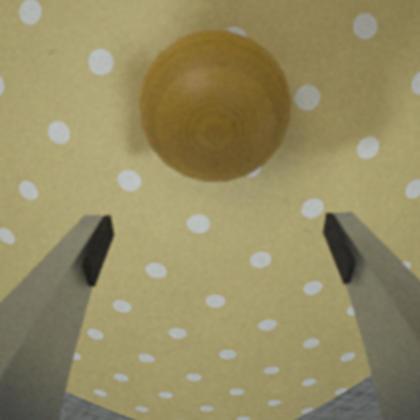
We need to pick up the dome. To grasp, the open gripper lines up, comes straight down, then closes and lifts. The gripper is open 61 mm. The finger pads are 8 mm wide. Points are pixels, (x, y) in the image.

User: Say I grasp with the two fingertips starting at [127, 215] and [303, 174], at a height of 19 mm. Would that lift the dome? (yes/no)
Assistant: no
